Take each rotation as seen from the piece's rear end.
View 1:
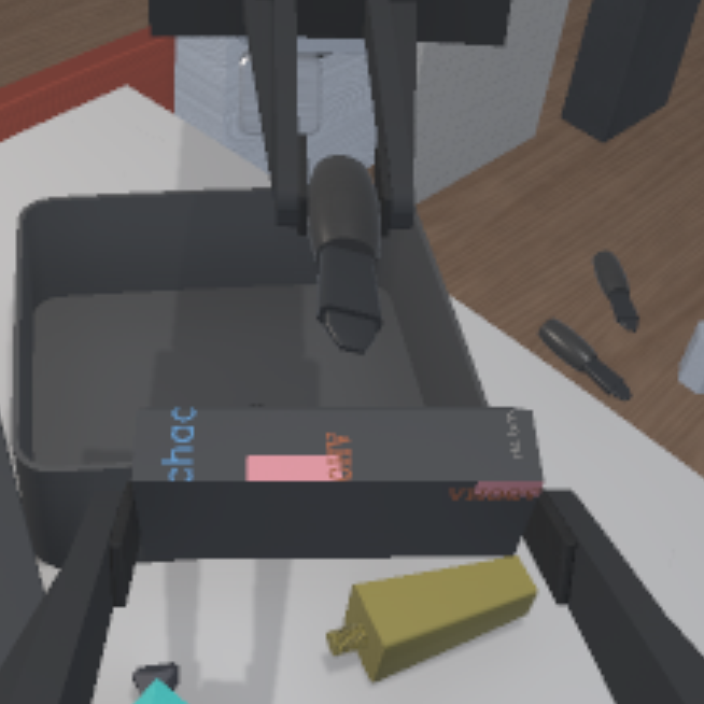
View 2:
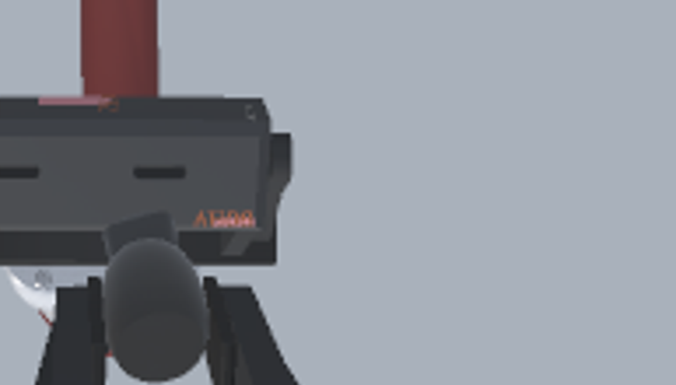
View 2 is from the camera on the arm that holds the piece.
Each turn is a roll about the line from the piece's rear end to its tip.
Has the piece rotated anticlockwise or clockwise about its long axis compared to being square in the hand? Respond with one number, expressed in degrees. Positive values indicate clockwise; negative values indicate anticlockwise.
-16
